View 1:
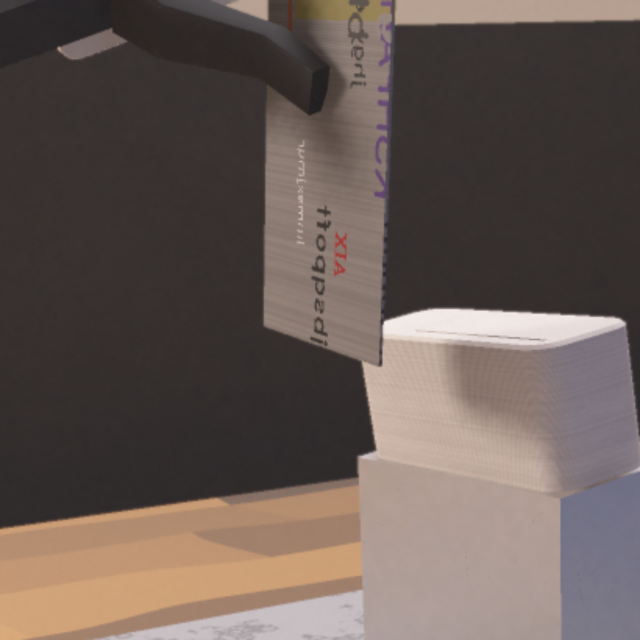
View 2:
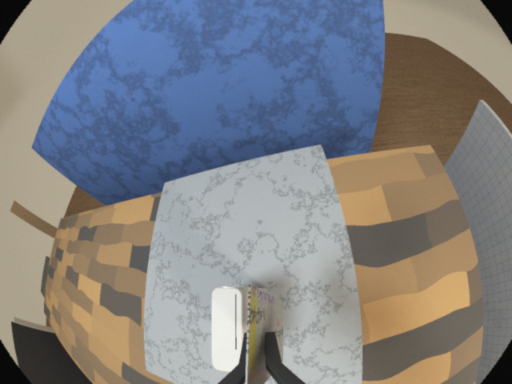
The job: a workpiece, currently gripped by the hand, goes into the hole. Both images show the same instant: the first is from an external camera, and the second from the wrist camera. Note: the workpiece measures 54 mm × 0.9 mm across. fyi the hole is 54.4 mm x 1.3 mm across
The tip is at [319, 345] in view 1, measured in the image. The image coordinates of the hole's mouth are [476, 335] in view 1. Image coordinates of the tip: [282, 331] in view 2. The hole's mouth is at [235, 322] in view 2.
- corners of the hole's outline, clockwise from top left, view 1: [415, 331], [419, 330], [545, 339], [540, 340]
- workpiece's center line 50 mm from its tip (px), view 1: [324, 135]
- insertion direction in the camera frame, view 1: [0.20, 0.94, 0.28]
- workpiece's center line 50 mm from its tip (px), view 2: [268, 337]
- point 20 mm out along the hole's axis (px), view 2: [229, 325]
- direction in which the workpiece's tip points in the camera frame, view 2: [0.29, 0.61, 0.74]
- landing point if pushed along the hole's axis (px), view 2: [282, 330]
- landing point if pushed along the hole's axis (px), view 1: [324, 373]

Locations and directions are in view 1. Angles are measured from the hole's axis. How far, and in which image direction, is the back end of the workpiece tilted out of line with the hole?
11° to the right

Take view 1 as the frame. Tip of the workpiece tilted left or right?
Left

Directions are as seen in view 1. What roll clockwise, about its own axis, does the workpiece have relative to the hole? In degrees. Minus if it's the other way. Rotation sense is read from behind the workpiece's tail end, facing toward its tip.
0

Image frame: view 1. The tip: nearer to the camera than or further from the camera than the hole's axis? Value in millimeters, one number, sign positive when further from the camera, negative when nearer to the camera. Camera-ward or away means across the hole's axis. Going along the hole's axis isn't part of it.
-15.7

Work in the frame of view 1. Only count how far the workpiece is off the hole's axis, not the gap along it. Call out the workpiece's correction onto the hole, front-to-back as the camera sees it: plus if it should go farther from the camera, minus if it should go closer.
+15.7 mm

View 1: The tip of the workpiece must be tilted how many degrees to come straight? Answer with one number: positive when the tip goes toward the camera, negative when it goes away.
+2°

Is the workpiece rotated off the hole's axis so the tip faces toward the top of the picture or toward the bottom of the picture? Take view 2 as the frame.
down

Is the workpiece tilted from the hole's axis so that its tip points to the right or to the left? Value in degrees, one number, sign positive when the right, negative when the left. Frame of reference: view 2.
+8

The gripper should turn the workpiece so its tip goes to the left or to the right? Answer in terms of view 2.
So the tip goes to the left.
